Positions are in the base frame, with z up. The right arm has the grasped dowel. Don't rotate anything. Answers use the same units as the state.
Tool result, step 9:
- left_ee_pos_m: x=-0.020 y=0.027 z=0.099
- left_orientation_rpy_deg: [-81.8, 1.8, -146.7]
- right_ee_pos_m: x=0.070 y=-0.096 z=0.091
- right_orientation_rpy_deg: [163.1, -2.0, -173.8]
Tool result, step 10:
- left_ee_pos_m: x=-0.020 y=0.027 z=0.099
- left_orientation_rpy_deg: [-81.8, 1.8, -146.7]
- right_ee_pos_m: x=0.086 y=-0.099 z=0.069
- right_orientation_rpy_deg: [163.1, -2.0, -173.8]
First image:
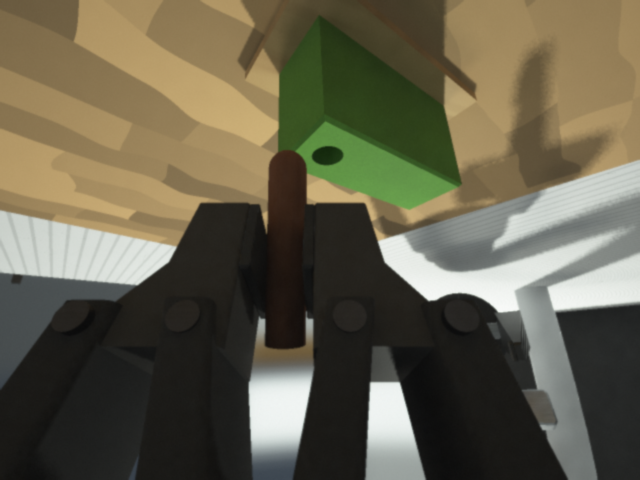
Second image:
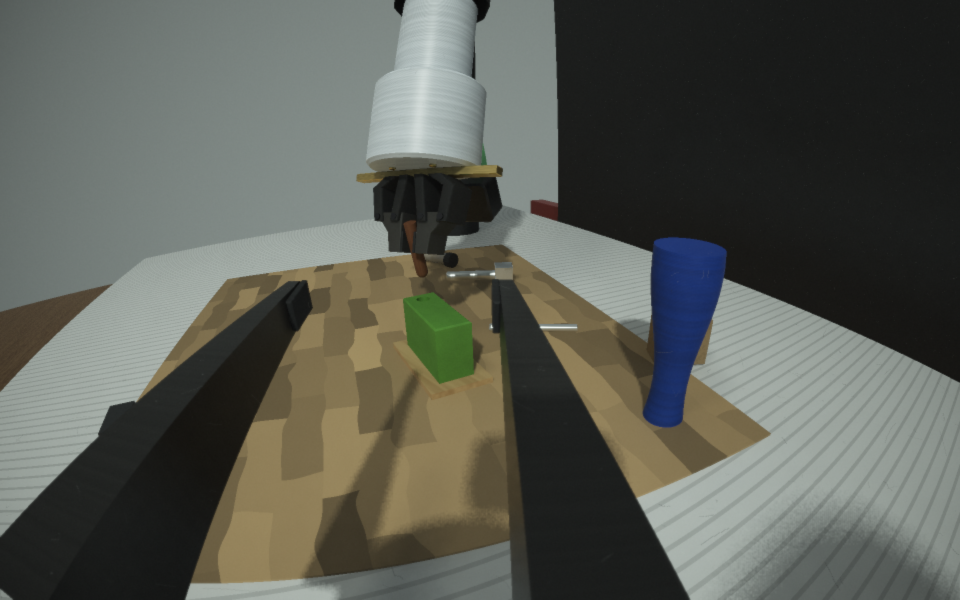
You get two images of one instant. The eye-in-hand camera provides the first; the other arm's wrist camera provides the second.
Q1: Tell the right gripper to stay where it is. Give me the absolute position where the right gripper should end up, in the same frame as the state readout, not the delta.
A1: x=0.086 y=-0.099 z=0.069

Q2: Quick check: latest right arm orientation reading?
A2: [163.1, -2.0, -173.8]

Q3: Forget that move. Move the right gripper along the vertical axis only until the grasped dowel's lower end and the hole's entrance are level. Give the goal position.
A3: x=0.086 y=-0.099 z=0.059

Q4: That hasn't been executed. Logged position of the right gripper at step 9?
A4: x=0.070 y=-0.096 z=0.091
